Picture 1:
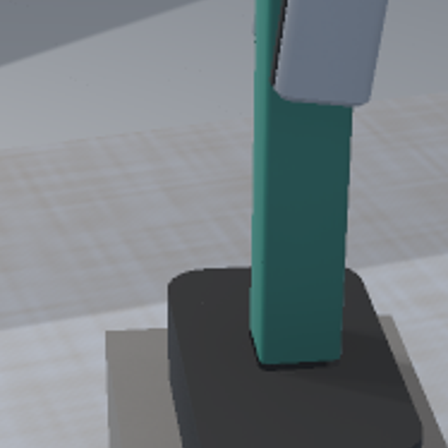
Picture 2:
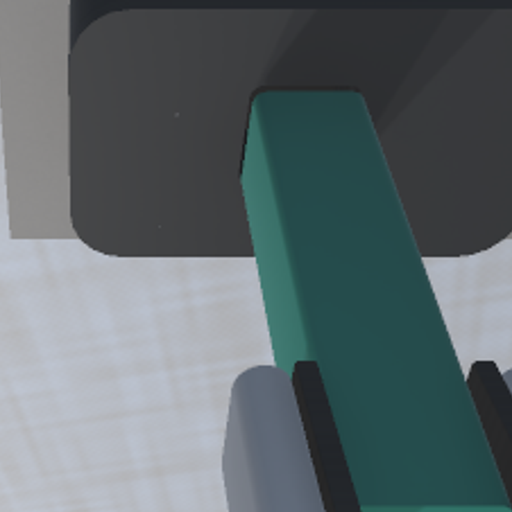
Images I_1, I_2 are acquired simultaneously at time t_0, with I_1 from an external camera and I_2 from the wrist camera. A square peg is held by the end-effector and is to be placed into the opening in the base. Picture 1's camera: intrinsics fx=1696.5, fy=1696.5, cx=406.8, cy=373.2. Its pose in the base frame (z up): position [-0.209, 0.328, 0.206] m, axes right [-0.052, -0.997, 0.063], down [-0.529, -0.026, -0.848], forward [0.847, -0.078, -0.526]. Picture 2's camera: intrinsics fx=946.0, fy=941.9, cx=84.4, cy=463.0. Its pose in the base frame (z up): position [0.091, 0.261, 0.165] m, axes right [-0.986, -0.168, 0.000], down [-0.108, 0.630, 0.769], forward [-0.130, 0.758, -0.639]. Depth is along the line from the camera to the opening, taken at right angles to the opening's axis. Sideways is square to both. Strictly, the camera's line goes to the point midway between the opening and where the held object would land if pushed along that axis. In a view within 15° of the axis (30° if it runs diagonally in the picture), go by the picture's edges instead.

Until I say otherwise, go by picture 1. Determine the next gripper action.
It's lined up and straight, so guide it straight in.
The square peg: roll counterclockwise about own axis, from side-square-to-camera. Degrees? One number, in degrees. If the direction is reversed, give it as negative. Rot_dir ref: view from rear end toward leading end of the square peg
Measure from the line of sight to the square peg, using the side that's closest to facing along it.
+10
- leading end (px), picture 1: [294, 341]
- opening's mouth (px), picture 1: [294, 347]
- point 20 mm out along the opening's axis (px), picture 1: [297, 248]
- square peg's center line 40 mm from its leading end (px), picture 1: [301, 134]
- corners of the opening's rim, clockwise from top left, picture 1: [247, 329], [327, 324], [342, 366], [259, 371]
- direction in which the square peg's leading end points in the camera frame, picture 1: [-0.06, 0.85, 0.53]
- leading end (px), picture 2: [300, 142]
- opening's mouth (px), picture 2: [298, 136]
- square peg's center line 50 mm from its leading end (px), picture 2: [373, 415]
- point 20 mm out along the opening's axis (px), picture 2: [322, 226]
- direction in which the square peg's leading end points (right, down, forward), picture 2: [0.00, -0.77, 0.64]
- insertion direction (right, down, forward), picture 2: [0.00, -0.77, 0.64]
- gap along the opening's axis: 1.4 mm
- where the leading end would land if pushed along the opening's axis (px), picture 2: [298, 136]
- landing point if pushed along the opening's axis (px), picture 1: [294, 347]
